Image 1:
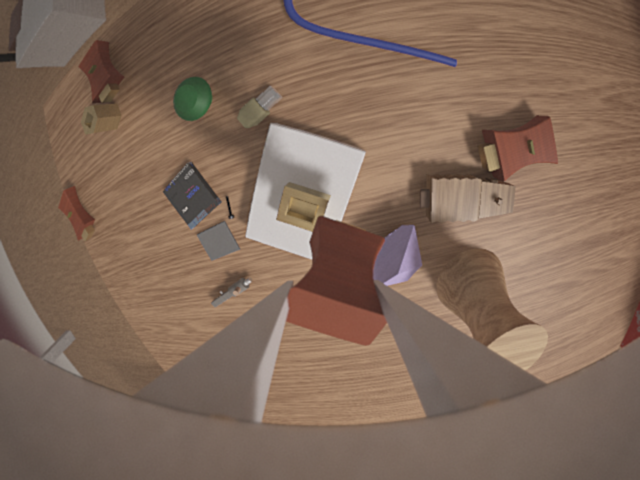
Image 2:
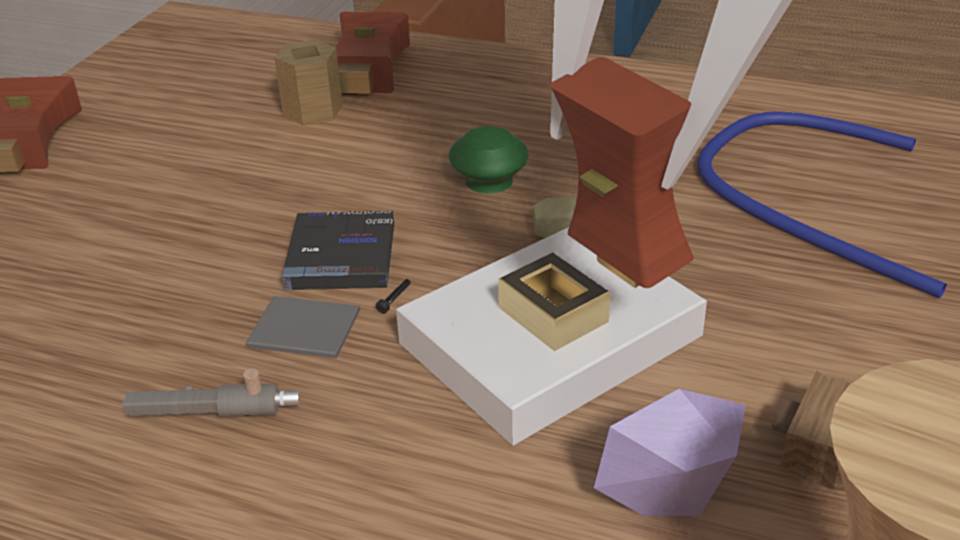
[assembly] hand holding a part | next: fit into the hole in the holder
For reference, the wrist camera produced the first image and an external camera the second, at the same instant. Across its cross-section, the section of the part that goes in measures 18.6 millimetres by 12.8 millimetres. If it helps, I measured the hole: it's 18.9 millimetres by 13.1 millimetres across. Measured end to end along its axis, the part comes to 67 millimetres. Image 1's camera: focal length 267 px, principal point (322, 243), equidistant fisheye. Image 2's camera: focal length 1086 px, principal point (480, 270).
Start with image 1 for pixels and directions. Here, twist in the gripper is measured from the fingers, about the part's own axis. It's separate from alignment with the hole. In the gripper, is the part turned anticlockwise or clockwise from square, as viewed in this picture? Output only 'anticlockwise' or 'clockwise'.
clockwise
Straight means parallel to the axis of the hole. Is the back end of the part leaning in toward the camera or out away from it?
away
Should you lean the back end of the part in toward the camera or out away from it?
toward
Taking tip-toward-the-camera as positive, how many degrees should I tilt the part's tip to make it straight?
-8 degrees
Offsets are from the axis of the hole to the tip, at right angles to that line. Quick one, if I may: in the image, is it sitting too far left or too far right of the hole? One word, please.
right
